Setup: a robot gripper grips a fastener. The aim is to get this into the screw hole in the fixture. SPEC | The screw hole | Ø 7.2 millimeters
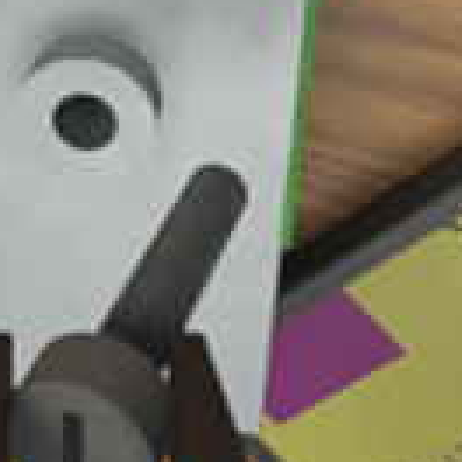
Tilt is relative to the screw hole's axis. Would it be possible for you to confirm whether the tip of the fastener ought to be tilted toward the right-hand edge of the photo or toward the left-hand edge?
It ought to be tilted toward the left-hand edge.

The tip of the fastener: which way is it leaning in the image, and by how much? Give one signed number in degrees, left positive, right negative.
-13.3°

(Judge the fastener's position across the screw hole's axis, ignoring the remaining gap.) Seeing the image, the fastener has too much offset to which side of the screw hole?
The right

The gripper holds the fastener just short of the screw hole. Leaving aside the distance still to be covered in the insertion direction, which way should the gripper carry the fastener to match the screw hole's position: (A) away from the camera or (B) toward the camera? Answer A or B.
A
